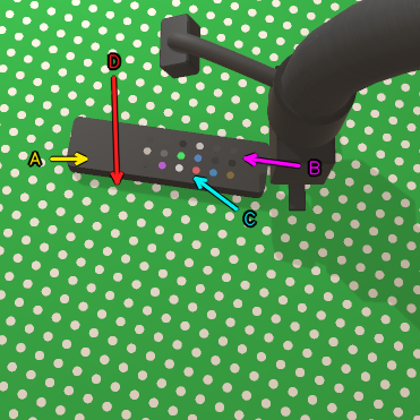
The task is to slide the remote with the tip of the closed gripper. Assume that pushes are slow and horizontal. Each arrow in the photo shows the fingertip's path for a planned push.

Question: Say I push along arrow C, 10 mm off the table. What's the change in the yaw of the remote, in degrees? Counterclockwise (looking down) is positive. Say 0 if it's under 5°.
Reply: 10
